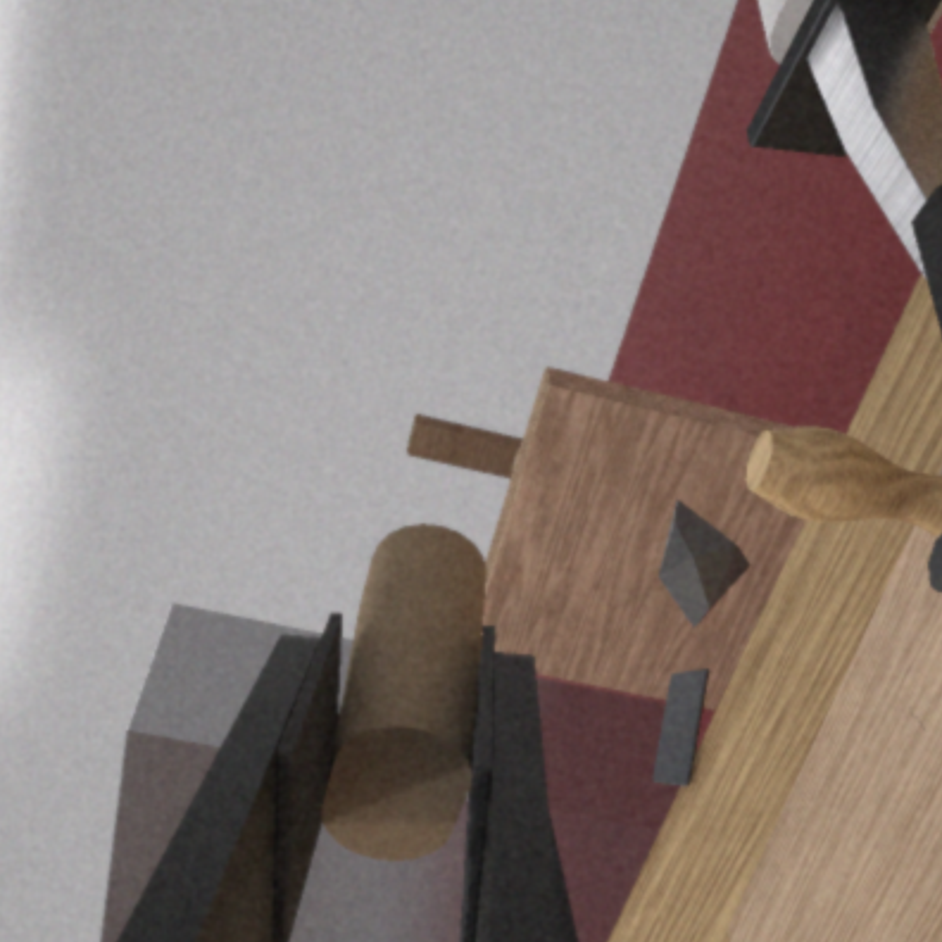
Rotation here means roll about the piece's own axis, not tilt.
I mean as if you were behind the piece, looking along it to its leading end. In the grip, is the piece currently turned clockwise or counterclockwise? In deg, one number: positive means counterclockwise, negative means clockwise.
-11
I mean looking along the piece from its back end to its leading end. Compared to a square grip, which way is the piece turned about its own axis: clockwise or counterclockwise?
Clockwise
